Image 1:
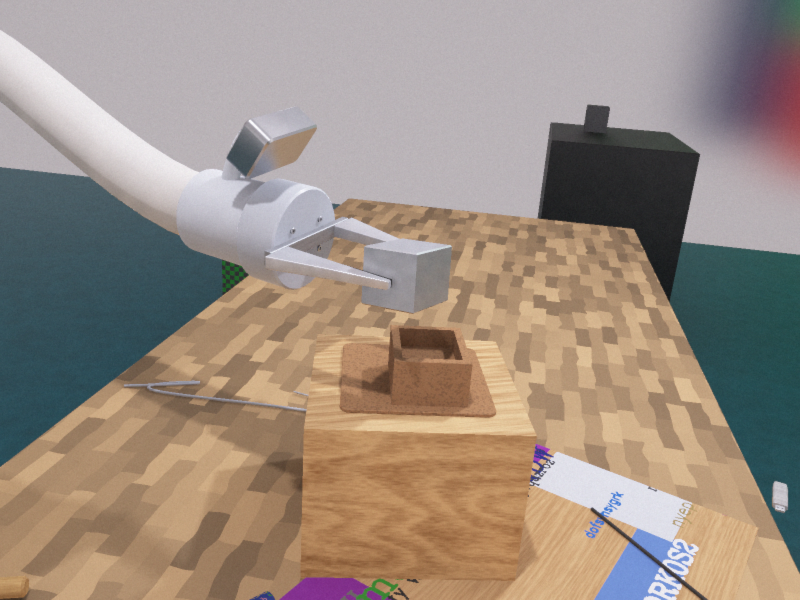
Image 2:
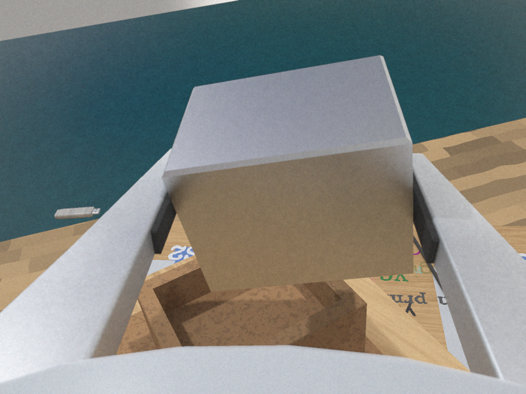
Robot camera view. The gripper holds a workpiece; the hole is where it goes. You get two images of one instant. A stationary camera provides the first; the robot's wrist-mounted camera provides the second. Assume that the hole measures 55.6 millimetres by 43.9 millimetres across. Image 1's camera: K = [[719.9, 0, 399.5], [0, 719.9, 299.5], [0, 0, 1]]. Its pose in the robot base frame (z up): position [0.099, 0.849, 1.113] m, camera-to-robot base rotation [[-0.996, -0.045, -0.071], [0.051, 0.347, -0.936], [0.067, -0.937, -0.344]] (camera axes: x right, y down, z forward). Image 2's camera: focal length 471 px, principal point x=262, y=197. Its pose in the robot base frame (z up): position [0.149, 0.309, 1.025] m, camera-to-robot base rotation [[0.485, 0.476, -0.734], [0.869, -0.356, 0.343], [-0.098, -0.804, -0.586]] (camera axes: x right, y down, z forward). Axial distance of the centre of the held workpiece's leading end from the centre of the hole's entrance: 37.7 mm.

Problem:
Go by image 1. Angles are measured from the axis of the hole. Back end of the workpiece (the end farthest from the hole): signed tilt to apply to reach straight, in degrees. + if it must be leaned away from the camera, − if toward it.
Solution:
-7°
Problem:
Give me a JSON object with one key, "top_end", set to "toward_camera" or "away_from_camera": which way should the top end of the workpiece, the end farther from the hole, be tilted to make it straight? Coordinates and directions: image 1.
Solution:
{"top_end": "toward_camera"}
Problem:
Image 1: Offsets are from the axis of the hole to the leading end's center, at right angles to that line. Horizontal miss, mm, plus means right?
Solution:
-19.9 mm
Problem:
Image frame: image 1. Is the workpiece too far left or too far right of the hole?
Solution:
left
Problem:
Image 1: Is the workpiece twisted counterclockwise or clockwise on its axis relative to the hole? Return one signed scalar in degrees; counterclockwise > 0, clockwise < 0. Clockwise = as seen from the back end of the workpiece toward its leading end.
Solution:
-33
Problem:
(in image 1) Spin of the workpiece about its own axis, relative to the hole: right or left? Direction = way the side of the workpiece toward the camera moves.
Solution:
Left
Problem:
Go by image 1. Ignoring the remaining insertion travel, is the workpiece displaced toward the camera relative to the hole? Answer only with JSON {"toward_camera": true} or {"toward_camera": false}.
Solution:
{"toward_camera": true}
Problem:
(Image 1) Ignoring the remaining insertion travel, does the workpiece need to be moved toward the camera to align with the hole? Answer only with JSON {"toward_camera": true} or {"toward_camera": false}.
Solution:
{"toward_camera": false}
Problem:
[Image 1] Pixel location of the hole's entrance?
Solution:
x=429, y=343
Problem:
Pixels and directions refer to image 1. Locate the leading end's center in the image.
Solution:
x=405, y=302
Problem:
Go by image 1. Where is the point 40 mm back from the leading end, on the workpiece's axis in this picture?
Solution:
x=409, y=247
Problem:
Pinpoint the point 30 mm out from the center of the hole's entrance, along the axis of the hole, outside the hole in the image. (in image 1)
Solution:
x=432, y=306
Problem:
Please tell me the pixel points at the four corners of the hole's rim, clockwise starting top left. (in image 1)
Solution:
x=398, y=328, x=453, y=330, x=462, y=360, x=402, y=357
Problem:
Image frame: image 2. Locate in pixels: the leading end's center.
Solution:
x=307, y=230
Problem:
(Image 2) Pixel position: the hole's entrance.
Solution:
x=243, y=293
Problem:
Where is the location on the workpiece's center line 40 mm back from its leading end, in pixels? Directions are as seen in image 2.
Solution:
x=283, y=113
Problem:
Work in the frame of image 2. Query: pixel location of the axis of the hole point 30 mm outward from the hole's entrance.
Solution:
x=232, y=231
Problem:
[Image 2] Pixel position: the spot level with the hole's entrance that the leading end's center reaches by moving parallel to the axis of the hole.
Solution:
x=312, y=313
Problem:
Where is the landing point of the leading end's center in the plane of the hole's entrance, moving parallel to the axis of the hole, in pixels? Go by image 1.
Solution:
x=402, y=350
